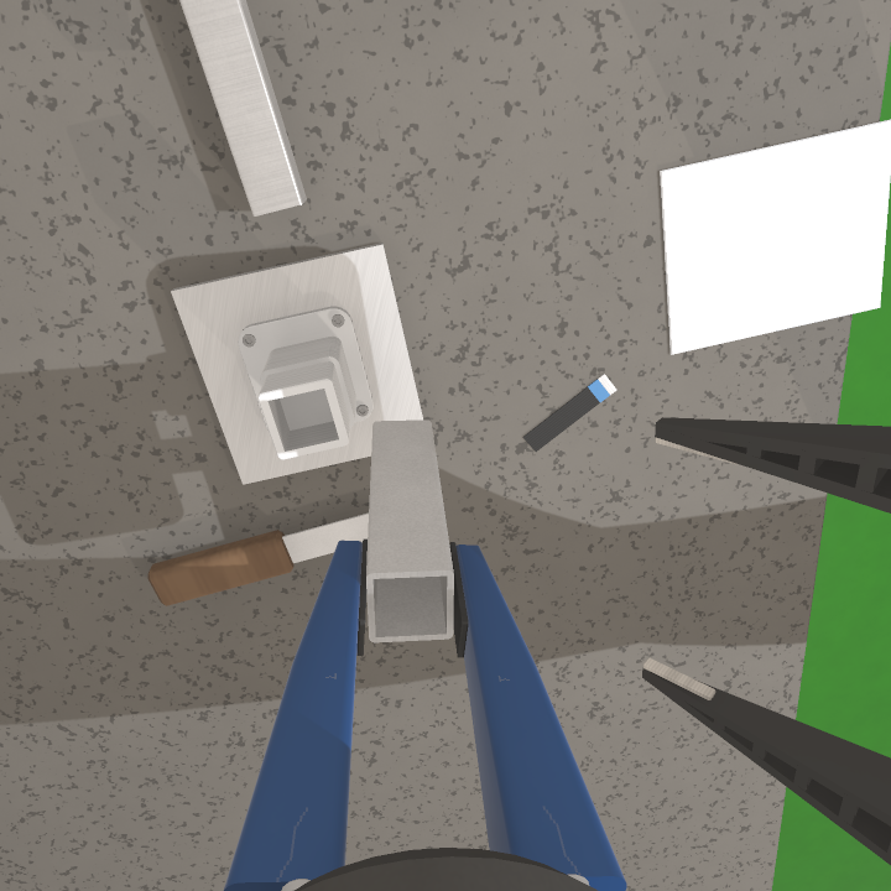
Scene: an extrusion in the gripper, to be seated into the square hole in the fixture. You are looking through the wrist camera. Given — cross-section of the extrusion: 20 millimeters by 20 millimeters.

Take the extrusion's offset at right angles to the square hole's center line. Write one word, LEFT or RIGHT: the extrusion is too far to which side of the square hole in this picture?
RIGHT
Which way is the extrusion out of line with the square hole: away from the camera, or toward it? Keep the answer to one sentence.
It is out of line toward the camera.
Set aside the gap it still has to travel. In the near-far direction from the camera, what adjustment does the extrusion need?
Move it farther from the camera.
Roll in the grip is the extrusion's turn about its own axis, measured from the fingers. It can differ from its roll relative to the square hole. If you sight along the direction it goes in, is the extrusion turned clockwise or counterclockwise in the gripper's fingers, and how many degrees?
Counterclockwise, 5.0 degrees
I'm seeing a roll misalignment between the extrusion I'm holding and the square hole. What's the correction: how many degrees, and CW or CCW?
11.5° CCW
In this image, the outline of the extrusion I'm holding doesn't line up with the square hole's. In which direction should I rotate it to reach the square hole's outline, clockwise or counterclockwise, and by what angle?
Counterclockwise, 11.5°.
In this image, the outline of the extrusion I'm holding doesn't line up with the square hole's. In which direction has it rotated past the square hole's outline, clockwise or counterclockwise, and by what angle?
Clockwise, 11.5°.
